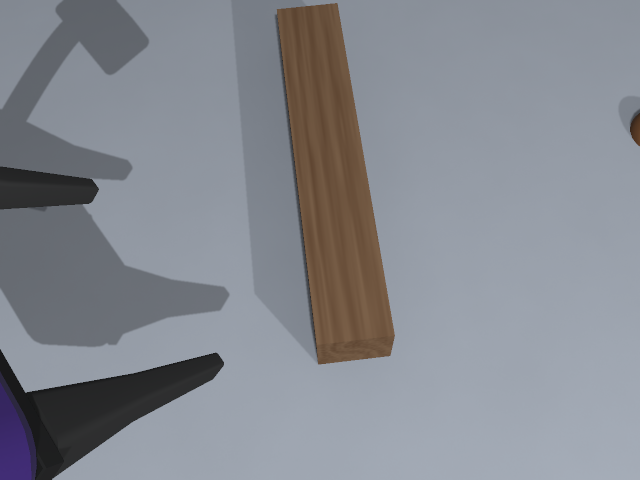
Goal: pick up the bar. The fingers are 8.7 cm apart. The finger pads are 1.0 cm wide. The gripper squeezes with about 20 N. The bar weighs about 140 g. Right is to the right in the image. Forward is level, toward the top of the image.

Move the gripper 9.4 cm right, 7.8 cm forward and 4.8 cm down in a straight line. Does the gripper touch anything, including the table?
No
